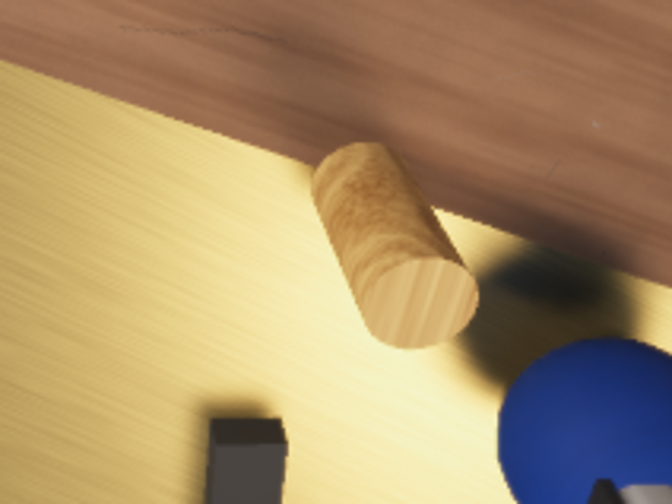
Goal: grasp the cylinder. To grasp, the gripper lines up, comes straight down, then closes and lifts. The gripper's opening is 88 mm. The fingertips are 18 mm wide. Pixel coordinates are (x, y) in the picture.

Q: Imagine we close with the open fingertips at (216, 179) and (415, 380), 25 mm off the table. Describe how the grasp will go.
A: A finger catches its edge, and pushes it aside.
